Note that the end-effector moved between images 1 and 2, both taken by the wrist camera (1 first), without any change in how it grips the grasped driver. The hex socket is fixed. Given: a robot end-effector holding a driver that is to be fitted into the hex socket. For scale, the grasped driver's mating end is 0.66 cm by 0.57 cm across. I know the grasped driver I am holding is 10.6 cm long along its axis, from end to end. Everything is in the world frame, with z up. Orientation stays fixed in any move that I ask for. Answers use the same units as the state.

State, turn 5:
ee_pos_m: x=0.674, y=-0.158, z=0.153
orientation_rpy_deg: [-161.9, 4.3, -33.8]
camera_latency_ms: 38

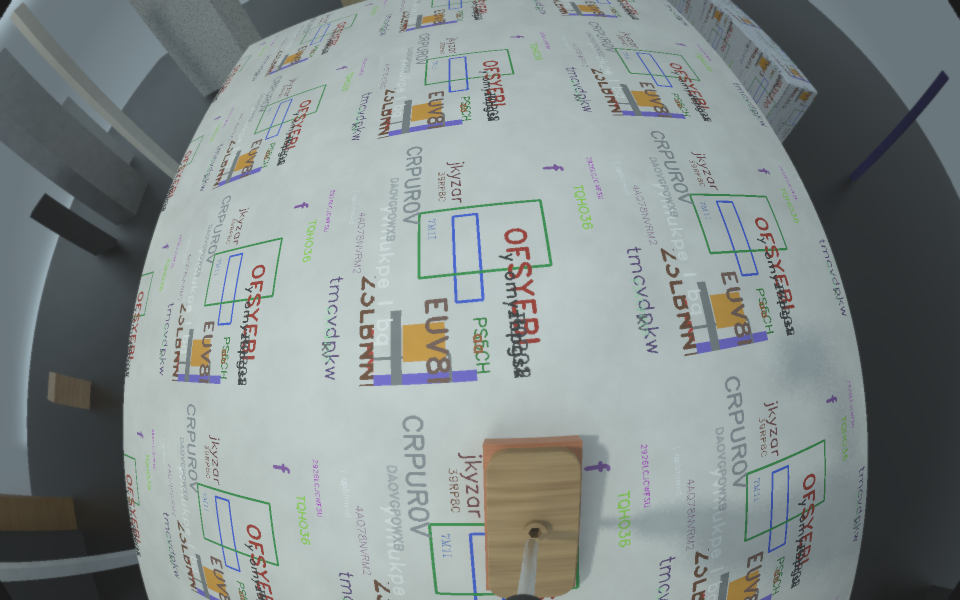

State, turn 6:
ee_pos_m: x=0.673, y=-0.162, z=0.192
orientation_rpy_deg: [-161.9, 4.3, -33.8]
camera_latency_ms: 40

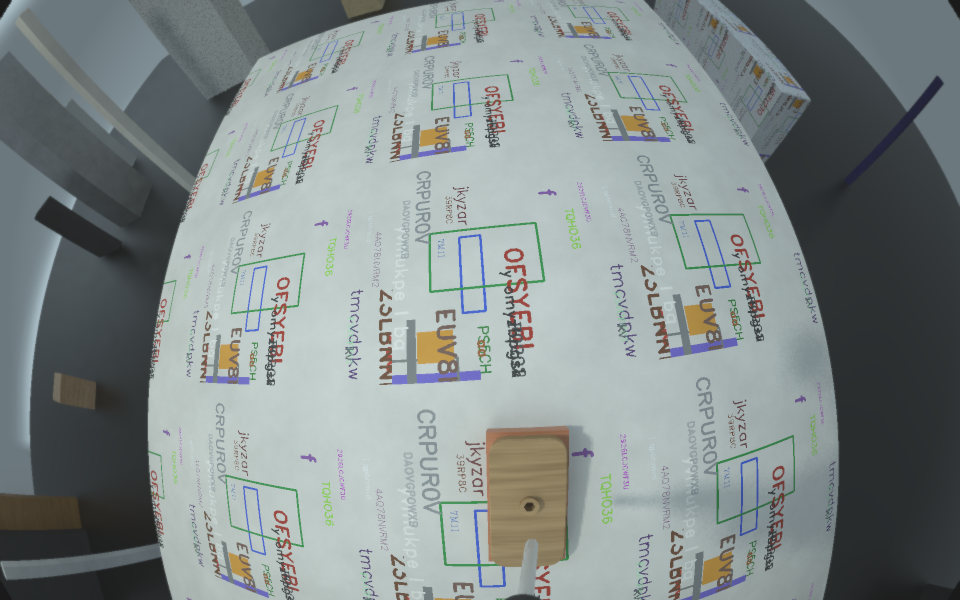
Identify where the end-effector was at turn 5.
x=0.674, y=-0.158, z=0.153

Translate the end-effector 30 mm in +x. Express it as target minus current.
x=0.030, y=0.000, z=0.000
